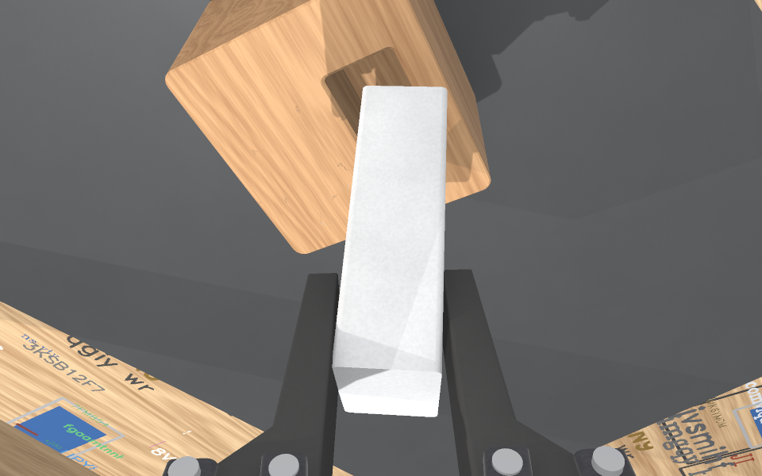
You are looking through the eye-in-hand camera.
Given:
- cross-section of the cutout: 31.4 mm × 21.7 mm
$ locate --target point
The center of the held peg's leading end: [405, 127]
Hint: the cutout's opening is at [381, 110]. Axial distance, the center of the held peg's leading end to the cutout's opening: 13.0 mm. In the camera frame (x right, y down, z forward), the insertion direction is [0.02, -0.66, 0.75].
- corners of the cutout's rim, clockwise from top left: [322, 80], [392, 48], [437, 138], [372, 163]
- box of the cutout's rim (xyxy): [322, 48, 437, 163]
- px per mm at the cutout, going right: 3.4
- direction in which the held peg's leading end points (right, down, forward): [0.07, -0.85, 0.52]
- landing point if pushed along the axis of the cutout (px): [405, 103]
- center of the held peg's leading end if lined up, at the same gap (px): [380, 133]

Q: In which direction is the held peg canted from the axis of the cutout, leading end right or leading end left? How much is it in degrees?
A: right, 3°

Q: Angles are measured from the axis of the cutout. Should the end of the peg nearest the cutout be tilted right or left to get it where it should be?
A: left

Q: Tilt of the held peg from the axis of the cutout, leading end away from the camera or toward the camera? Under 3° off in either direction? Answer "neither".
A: toward

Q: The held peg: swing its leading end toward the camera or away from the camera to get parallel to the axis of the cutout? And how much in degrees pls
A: away, 18°

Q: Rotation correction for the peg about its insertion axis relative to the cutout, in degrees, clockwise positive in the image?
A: -24

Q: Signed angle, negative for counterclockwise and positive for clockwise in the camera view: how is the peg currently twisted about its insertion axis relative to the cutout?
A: 24°
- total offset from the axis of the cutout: 7 mm
